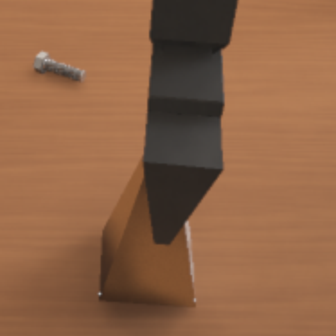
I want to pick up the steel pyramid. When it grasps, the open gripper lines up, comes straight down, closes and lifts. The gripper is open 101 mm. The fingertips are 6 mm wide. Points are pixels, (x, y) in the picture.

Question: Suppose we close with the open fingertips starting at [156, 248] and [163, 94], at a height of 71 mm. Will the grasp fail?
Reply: No
